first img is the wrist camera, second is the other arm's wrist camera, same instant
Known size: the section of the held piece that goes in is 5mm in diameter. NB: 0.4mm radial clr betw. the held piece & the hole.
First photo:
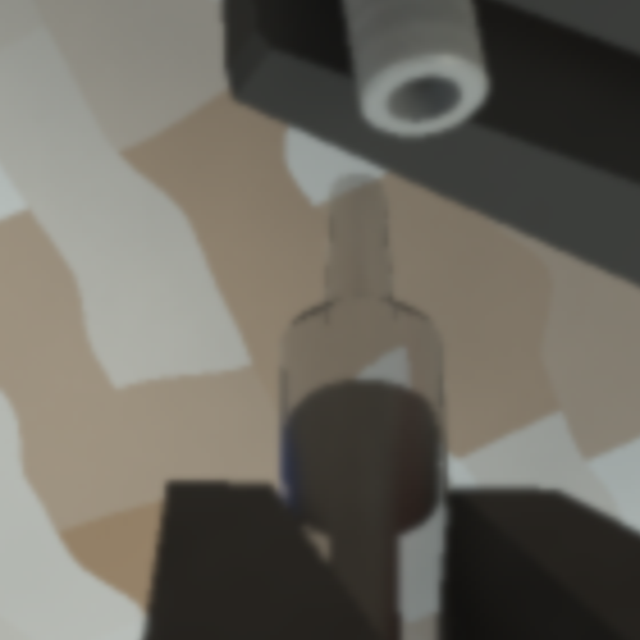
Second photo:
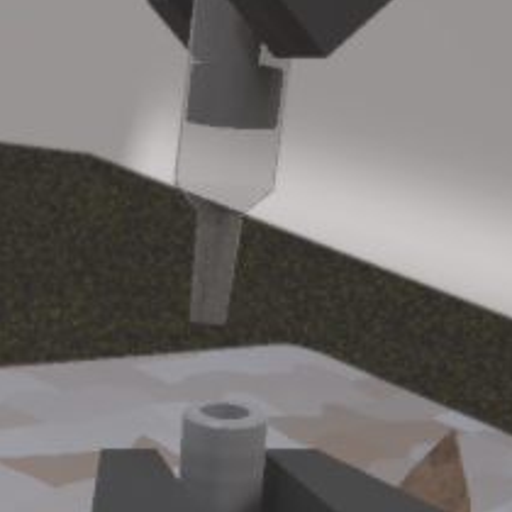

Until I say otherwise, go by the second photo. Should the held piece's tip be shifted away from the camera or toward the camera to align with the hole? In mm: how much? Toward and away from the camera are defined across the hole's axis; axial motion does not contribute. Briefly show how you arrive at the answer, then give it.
The second photo: tip at (207, 322), hole at (225, 411)
The first photo: tip at (357, 191), hole at (424, 99)
Let g be the gap along the axis, d the offset away from the second photo's camera, and s the offset to the right in the second photo
s ≈ -2.7 mm
In the second photo it looks 10.1 mm out along the axis: 0.95 g + 0.31 d = 10.1
In the first photo it looks 5.7 mm out along the axis: 0.8 g - 0.44 d - 0.41 s = 5.7
Solving: g = 8.8 mm, d = 5.6 mm
Answer: 5.6 mm toward
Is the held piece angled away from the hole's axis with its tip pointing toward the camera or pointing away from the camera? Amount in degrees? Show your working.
If it were straight, the held piece would be seen about 76° from end-on
It's seen about 87° from end-on
Its rear end leans 87 - 76 = 11° away from the camera, so its tip points toward the camera
Answer: 11° toward
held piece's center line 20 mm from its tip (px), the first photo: (361, 401)
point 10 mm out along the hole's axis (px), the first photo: (442, 207)
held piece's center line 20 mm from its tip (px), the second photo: (228, 144)
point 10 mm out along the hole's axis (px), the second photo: (231, 325)
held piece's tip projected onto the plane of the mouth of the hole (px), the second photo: (202, 395)
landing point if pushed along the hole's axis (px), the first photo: (343, 96)
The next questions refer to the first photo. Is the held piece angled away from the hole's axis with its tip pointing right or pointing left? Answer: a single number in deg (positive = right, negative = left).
5
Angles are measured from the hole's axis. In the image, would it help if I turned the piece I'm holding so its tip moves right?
No
